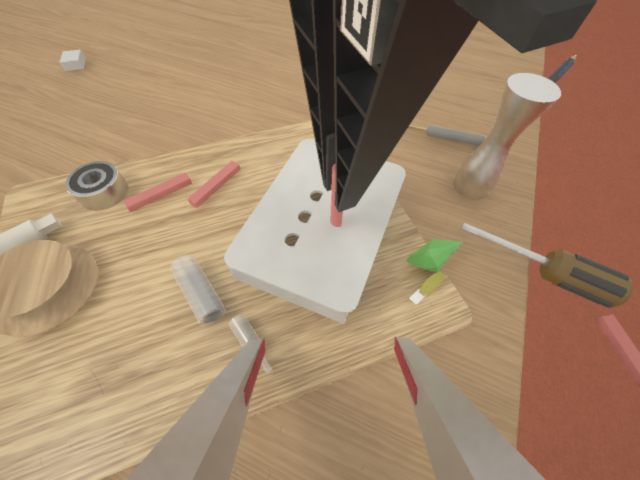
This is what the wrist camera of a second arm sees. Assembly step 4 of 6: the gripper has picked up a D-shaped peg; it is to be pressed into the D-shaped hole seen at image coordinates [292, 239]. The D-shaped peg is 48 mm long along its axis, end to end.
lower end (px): (337, 220)
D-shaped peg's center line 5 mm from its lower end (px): (337, 216)
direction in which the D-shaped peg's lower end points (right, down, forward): [0.00, 0.49, 0.87]
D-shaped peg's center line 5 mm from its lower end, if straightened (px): (338, 216)
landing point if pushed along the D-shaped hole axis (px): (337, 223)
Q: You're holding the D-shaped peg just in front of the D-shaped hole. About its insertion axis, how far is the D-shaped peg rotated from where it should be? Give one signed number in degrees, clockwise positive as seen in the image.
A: -16°
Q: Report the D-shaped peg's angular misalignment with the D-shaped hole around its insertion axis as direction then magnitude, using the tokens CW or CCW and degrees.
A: CCW 16
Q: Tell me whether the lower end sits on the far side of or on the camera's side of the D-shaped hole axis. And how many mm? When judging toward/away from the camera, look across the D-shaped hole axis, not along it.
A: 13.0 mm to the far side
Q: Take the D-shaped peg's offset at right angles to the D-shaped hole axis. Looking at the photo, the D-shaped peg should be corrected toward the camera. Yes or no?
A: Yes
